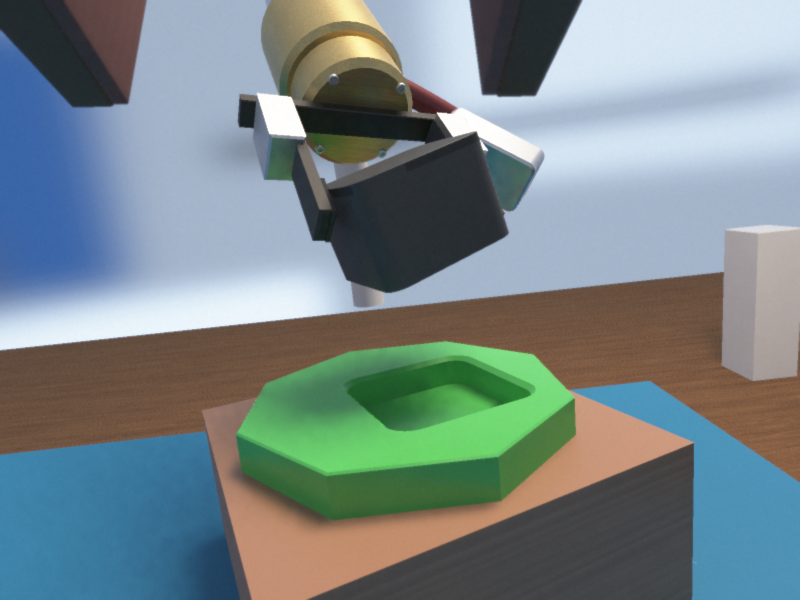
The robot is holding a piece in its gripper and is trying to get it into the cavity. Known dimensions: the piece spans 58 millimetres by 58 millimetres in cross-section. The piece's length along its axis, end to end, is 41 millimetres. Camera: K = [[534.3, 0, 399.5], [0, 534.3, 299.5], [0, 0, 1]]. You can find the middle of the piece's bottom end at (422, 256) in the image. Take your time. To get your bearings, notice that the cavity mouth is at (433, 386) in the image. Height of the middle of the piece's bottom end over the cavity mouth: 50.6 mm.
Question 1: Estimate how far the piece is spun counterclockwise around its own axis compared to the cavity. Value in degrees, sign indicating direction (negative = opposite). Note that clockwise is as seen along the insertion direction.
0
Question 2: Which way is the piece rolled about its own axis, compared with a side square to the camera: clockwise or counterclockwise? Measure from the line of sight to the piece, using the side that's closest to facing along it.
Counterclockwise
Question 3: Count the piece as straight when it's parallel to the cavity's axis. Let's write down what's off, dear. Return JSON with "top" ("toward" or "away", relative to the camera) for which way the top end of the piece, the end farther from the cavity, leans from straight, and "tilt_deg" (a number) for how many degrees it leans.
{"top": "toward", "tilt_deg": 7}
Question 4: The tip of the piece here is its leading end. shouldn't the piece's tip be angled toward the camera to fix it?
yes
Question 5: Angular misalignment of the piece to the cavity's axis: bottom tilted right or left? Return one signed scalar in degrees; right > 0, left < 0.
15
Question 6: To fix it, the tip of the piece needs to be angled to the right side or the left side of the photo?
It needs to be angled to the left side.
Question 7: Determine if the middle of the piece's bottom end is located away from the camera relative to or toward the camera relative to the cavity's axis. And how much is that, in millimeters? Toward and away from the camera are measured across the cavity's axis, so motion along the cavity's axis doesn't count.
Away, 20.7 mm
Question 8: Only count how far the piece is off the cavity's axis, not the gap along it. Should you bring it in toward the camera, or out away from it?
In toward the camera
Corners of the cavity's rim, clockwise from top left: (341, 383), (458, 354), (540, 390), (398, 433)
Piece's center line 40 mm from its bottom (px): (389, 166)
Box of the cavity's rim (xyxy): [341, 354, 540, 433]
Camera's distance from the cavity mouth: 22.1 cm
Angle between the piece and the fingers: 54°
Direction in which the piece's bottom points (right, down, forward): [0.35, 0.89, 0.30]
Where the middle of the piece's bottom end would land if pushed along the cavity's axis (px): (433, 369)
